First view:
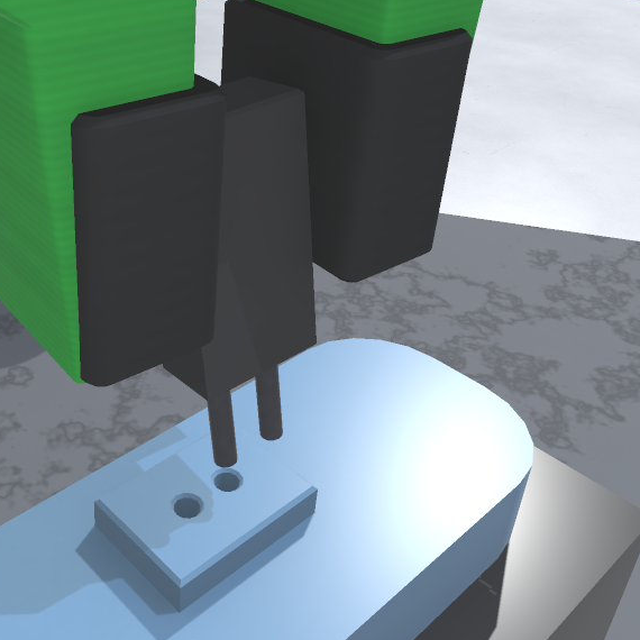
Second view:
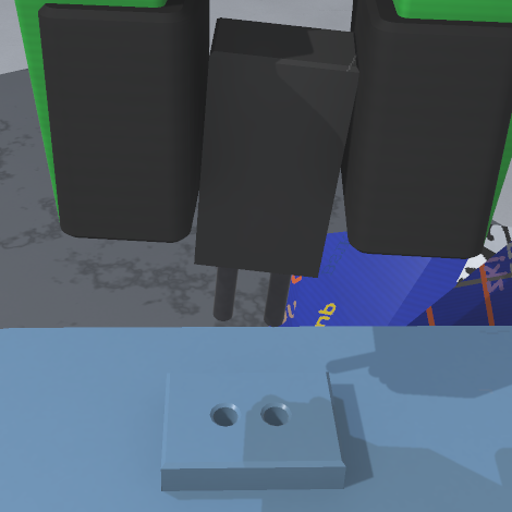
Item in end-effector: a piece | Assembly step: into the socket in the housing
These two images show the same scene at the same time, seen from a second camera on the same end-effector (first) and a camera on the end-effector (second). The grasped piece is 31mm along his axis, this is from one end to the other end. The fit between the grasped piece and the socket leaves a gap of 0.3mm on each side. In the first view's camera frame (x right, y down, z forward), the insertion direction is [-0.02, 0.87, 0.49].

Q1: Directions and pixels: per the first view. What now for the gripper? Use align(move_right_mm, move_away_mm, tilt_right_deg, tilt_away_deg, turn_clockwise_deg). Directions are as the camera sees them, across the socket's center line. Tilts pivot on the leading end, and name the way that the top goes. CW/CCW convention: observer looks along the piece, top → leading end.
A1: align(-3.5, 2.8, 8, -3, -6)

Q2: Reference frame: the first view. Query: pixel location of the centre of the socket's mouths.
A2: (207,492)

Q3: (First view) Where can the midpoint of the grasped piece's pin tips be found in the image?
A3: (248,446)

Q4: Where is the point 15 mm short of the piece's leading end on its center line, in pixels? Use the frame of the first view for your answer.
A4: (234,295)

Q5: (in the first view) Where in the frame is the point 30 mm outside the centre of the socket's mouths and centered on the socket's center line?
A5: (221,211)

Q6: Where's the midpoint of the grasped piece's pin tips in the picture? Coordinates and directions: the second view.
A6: (248,316)

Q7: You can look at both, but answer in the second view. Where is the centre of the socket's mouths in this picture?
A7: (250,414)

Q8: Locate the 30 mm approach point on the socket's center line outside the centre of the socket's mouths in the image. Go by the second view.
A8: (262,152)

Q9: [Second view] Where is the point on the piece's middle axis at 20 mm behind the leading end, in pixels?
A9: (270,156)

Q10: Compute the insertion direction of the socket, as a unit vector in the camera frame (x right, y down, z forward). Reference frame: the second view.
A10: [-0.02, 0.87, 0.49]

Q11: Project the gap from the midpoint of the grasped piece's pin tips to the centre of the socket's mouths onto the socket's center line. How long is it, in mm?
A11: 9 mm

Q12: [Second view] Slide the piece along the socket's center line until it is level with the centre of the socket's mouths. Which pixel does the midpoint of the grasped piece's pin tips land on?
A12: (245,381)

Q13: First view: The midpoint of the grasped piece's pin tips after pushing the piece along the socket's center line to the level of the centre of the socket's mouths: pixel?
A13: (243,519)

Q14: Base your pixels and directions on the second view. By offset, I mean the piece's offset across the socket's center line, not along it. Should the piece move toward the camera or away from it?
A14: toward

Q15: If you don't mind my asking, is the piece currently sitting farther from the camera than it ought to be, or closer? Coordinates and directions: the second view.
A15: farther

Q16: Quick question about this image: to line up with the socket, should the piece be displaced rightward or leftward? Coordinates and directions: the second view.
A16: It should be displaced rightward.

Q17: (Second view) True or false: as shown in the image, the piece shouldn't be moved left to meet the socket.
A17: True
